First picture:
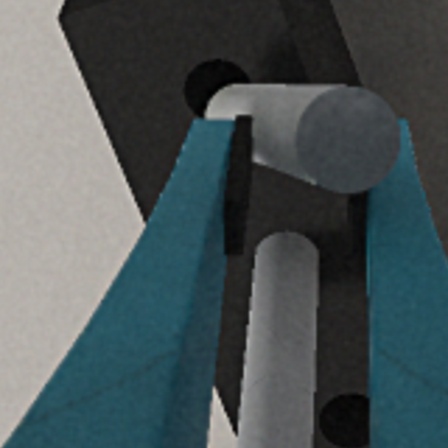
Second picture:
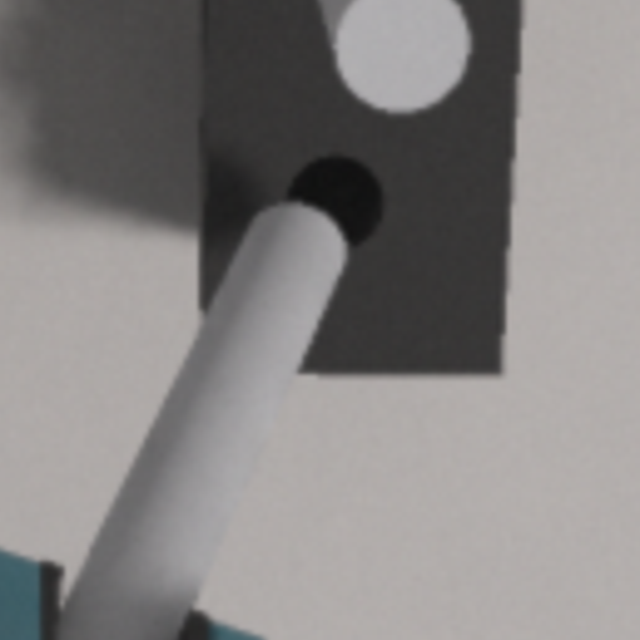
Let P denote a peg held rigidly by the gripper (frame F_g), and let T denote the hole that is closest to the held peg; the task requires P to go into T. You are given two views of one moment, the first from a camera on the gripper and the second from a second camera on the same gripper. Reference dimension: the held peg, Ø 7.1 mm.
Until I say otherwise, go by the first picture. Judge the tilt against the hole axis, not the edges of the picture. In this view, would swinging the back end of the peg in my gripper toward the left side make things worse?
No

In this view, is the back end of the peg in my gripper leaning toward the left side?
No

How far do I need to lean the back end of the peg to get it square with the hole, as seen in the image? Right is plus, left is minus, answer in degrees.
-6°

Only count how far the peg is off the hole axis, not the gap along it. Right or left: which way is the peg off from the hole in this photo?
It's off to the right.

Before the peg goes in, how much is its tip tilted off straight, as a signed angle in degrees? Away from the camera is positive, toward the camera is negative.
+23°

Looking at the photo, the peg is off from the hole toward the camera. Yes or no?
Yes

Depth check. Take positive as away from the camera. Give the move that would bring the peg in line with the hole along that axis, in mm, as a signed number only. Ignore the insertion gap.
+2.0
